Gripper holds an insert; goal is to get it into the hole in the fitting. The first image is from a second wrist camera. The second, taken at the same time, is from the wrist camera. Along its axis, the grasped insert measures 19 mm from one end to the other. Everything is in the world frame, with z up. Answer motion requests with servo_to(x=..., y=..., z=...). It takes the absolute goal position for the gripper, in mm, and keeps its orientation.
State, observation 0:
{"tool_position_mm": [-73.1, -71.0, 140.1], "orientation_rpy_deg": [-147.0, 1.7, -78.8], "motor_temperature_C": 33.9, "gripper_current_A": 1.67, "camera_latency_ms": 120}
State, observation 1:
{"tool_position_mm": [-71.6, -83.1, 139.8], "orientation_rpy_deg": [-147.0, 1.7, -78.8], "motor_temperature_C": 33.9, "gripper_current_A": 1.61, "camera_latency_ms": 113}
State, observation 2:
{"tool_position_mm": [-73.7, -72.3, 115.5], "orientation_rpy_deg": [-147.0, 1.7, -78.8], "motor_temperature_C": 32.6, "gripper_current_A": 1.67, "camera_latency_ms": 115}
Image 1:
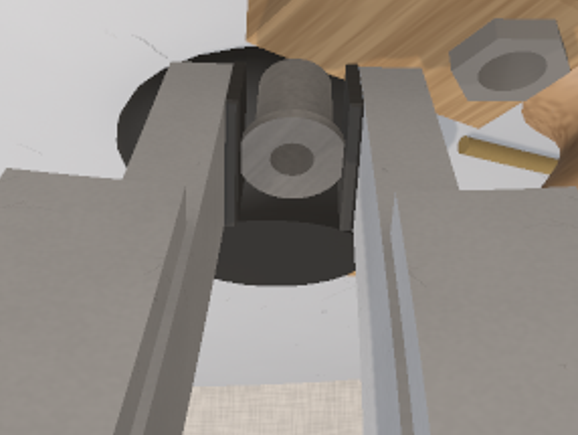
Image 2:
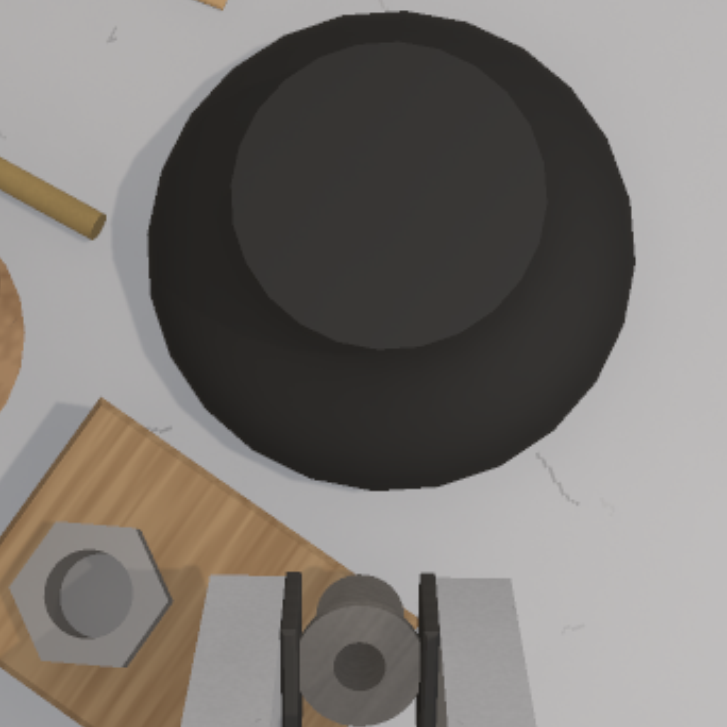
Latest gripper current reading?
1.67 A

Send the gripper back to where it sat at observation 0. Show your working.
Now at [-73.7, -72.3, 115.5]
Move by [0.6, 1.3, 24.6]
x: -73.7 + 0.6 = -73.1
y: -72.3 + 1.3 = -71.0
z: 115.5 + 24.6 = 140.1
Answer: servo_to(x=-73.1, y=-71.0, z=140.1)

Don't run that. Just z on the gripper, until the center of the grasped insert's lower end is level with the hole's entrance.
servo_to(x=-73.7, y=-72.3, z=111.1)
